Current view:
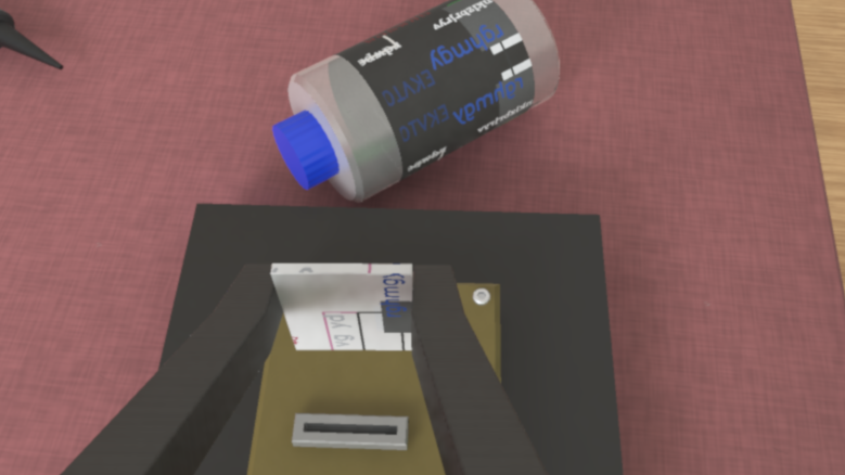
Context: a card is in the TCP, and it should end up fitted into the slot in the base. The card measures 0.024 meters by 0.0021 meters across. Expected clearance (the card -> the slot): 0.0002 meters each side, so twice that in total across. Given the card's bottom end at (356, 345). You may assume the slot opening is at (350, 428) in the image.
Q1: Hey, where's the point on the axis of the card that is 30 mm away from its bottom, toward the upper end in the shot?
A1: (342, 274)

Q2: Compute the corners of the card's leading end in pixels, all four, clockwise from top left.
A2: (297, 340), (415, 340), (415, 350), (296, 349)

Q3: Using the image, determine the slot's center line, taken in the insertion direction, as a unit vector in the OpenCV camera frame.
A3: [0.00, 0.56, 0.83]

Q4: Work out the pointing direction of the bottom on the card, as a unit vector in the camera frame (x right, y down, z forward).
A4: [0.00, 0.56, 0.83]

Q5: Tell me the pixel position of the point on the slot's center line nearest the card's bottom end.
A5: (326, 337)

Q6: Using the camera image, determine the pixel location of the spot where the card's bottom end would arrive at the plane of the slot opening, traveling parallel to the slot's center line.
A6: (373, 435)

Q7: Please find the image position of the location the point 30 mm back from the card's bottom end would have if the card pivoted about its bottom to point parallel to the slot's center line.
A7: (342, 274)

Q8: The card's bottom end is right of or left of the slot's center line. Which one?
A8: Right

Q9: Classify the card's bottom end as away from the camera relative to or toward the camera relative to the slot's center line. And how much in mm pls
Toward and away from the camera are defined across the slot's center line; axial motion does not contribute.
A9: Toward, 3.4 mm

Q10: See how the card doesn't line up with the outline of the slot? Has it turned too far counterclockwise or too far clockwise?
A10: counterclockwise

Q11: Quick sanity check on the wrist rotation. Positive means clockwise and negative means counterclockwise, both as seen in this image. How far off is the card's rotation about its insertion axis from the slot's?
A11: -2°
